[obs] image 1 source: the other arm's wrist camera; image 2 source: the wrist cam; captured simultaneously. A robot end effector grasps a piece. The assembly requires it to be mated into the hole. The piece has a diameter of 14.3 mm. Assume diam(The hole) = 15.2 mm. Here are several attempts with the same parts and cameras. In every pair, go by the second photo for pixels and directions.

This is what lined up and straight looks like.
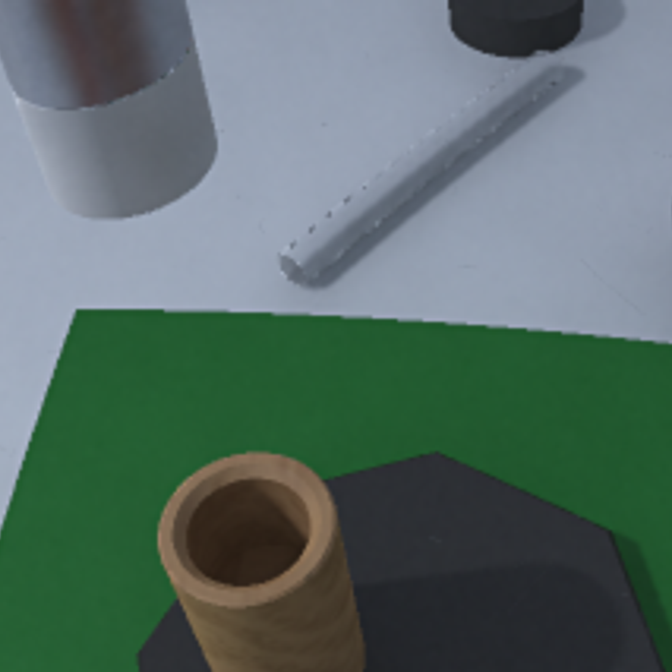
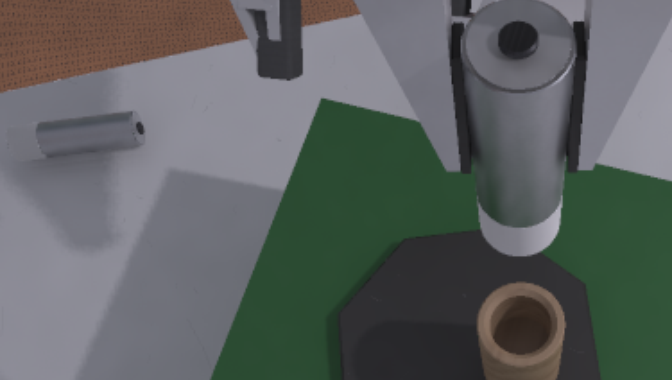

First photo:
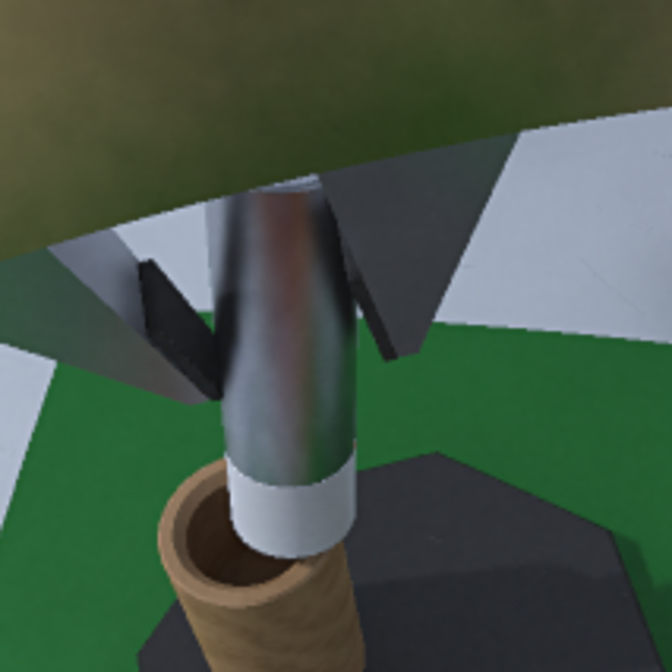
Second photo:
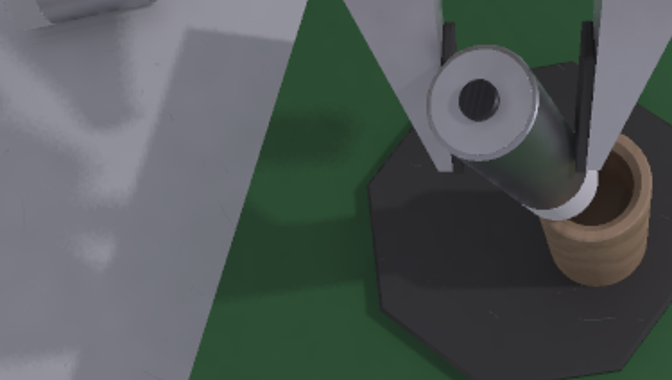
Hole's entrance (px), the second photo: (591, 183)

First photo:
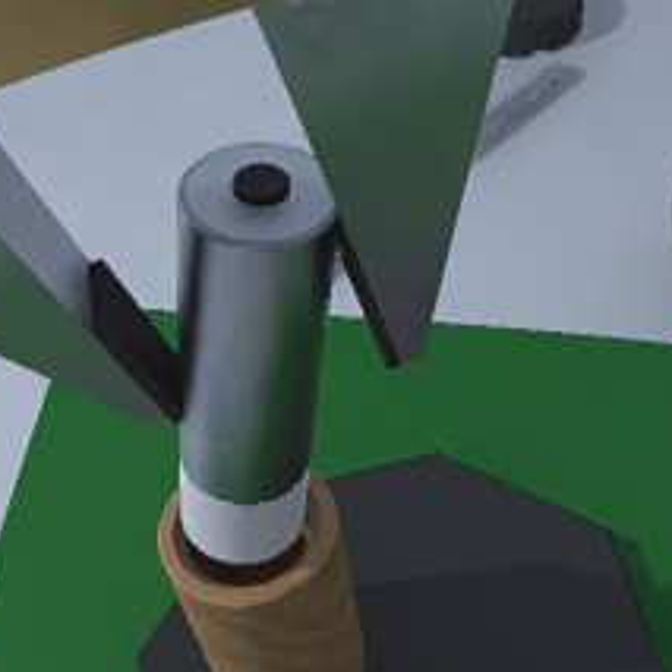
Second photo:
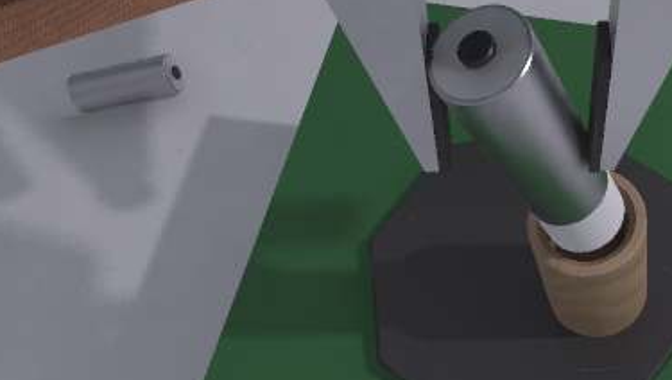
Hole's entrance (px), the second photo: (586, 219)
